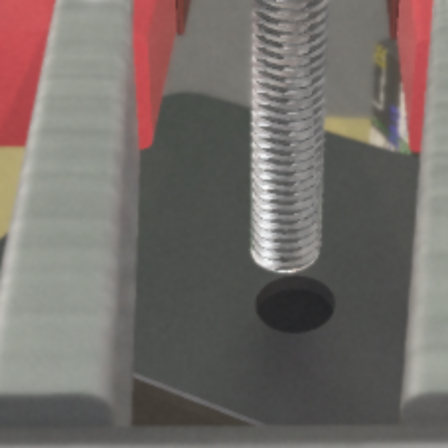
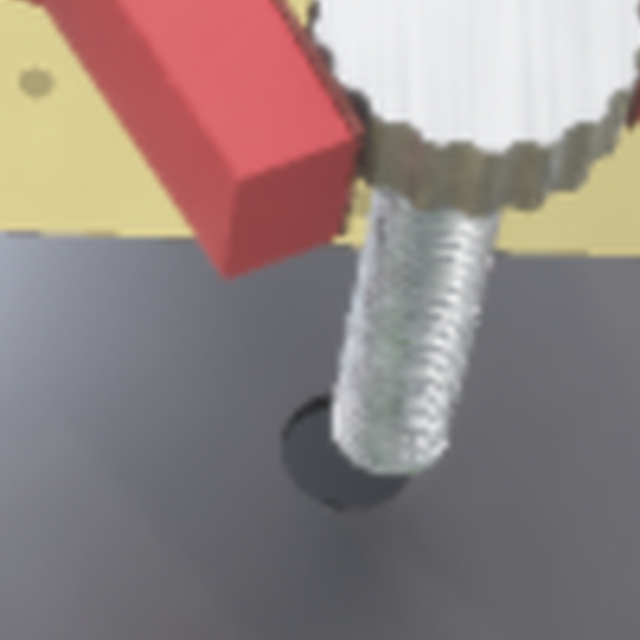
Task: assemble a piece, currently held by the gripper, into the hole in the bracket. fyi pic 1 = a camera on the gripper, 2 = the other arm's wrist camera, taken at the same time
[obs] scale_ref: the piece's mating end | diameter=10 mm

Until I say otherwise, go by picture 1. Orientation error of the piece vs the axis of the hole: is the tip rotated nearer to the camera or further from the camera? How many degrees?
0 degrees
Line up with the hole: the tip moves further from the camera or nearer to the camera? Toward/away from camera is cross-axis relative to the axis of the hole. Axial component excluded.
Nearer
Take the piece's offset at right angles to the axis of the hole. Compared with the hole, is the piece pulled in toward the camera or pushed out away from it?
Pushed out
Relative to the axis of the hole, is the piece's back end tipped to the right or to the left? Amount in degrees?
0 degrees
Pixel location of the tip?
[285, 251]
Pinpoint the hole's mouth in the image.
[295, 303]
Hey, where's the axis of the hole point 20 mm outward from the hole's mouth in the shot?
[297, 192]
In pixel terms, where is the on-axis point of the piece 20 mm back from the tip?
[287, 137]
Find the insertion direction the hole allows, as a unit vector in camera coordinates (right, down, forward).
[-0.06, 0.88, 0.47]
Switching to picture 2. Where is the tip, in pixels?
[389, 427]
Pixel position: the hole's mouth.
[348, 450]
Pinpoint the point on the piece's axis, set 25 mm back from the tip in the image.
[424, 265]
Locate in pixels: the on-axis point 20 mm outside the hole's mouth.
[373, 325]
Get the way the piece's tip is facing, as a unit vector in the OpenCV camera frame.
[-0.06, 0.53, 0.84]
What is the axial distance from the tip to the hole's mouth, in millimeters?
7.2 mm
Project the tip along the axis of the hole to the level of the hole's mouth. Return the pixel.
[379, 470]
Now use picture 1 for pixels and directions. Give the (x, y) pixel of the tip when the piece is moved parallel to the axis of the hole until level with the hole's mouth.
[284, 289]
